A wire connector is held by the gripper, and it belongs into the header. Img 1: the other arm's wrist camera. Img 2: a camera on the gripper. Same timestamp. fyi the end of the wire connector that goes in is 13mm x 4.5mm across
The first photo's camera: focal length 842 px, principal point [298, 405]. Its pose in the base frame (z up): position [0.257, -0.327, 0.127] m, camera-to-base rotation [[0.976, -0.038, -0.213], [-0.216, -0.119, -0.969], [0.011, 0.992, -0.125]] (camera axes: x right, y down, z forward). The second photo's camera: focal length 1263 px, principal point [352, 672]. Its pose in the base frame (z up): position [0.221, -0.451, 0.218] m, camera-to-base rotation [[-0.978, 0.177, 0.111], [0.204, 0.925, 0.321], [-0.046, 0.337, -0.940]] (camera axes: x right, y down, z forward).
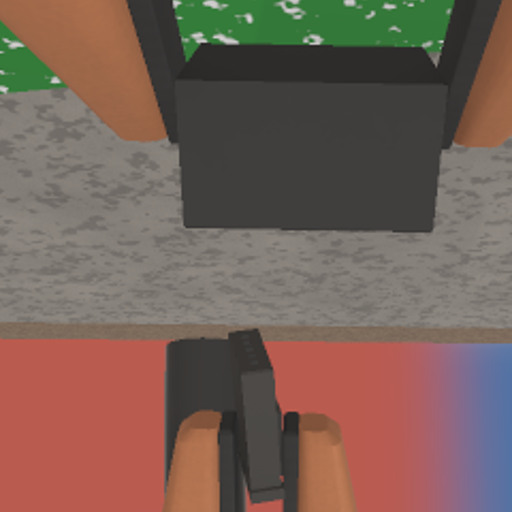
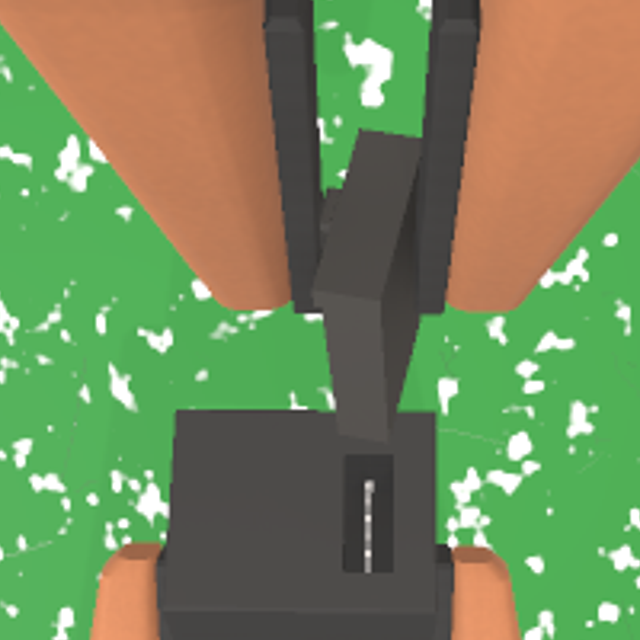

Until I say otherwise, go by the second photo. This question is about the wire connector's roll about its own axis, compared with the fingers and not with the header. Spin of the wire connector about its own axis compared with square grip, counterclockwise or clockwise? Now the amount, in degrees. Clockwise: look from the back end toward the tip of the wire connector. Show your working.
Across its tip, its midline runs from [356, 372] to [405, 381]
Square in the fingers, that would run from [355, 377] to [406, 376]
So it's rolled about 13° clockwise
Answer: 13 degrees clockwise
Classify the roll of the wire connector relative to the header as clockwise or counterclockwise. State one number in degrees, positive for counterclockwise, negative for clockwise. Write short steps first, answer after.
Across its tip, its midline runs from [356, 372] to [405, 381]
Matched to the header, that would run from [355, 377] to [406, 376]
So it's rolled about 13° clockwise
Answer: -13
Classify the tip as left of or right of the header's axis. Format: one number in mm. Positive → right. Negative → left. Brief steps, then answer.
Tip at [380, 376], header at [368, 512]
Gap along the axis ≈ 22.4 mm
Pushed straight in, it lands at [377, 494]
Its miss has a component of 8.4 px right
Scale that way ≈ 9.54 px/mm
Offset = 8.4 / 9.54 = 0.9 mm
Answer: 0.9
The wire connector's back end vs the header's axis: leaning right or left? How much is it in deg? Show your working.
Tip at [380, 376]
20 mm back along its center line: [370, 226]
If it were straight, that would be at [385, 227]
The difference has a component of 14.7 px left
At about 13.6 px/mm, that's 14.7 / 13.6 = 1.1 mm
Its back end leans asin(1.1 / 20) = 3° that way, so its tip points right
Answer: 3 degrees left
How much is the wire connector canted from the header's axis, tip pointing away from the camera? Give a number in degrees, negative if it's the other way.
0
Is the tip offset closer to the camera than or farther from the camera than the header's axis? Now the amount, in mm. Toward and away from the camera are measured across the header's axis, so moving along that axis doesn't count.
2.1 mm farther
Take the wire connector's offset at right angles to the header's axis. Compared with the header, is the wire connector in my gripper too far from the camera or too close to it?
It's too far from the camera.
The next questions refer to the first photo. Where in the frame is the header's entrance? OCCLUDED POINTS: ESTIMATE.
[253, 198]
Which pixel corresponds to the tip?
[250, 349]
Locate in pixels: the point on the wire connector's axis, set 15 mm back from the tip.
[257, 437]
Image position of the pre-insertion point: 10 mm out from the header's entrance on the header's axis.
[254, 273]
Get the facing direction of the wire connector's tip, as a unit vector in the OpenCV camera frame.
[-0.04, -0.85, -0.53]
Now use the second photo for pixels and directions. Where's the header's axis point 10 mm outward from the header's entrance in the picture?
[369, 465]
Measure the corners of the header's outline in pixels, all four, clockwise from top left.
[344, 453], [393, 454], [393, 572], [342, 571]
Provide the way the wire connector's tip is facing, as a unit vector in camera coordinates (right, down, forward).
[0.06, 0.33, 0.94]
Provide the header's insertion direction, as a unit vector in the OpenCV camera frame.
[0.01, 0.33, 0.94]
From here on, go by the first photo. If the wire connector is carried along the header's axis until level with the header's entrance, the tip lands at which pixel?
[247, 193]
